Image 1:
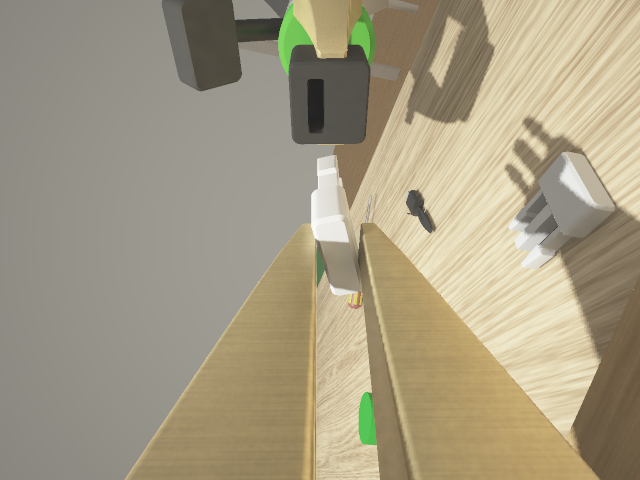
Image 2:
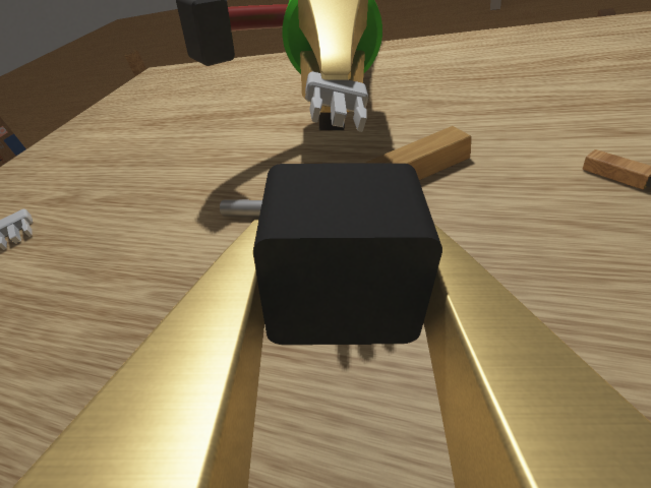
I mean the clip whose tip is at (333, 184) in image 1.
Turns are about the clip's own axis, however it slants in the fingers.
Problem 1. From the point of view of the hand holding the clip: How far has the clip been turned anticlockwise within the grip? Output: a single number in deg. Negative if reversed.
13

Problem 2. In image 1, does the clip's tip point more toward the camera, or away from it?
Away
